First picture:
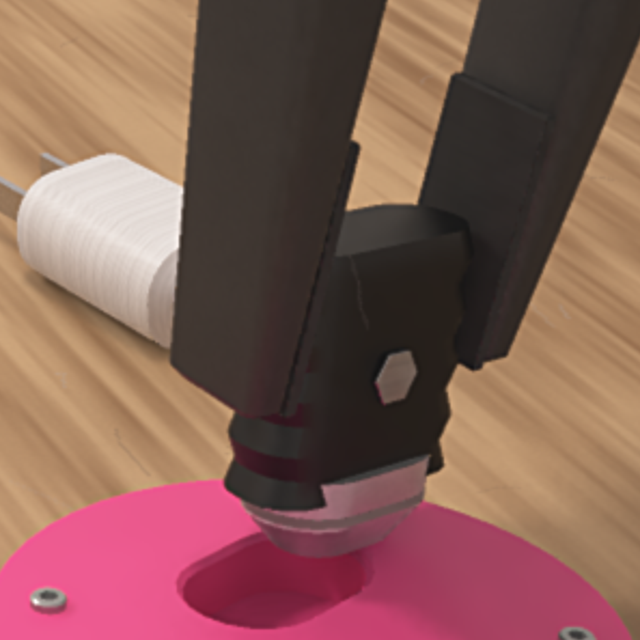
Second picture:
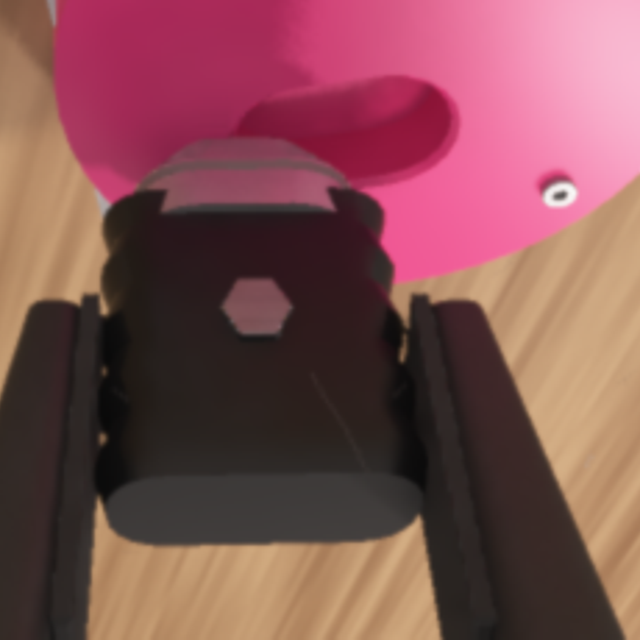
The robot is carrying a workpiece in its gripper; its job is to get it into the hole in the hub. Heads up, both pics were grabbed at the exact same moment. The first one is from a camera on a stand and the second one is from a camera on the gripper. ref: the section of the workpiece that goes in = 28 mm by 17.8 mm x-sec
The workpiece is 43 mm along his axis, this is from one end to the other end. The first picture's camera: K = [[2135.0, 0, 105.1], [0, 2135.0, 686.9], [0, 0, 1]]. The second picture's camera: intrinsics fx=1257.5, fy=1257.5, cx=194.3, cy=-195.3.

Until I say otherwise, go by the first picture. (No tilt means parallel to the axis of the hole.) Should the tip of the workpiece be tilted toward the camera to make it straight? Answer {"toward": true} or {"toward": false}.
{"toward": false}
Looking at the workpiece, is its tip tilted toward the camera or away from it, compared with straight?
toward
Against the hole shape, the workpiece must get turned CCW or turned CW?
CCW
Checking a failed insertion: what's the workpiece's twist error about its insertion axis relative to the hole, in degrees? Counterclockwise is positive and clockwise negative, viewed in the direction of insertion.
-9°
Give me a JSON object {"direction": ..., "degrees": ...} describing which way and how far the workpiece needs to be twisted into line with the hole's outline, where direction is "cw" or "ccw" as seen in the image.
{"direction": "ccw", "degrees": 9}
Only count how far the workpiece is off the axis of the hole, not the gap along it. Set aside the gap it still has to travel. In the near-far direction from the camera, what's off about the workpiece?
It's too far from the camera.
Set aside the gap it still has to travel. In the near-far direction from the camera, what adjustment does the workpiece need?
Move it nearer the camera.
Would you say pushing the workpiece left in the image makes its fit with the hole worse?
No
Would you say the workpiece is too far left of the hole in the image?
No
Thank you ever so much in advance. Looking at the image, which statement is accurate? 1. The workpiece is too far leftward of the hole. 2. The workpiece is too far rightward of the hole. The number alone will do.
2
